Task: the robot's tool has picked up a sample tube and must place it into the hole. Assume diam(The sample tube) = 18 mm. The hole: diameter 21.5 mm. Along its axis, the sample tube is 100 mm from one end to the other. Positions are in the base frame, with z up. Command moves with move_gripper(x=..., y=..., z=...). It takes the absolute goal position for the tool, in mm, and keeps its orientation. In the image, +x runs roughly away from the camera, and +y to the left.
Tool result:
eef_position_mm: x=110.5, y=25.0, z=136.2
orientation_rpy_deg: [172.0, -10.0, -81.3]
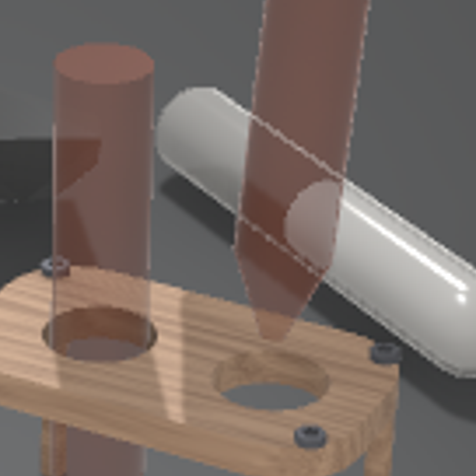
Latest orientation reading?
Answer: [172.0, -10.0, -81.3]
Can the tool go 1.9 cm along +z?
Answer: move_gripper(x=110.5, y=25.0, z=155.2)
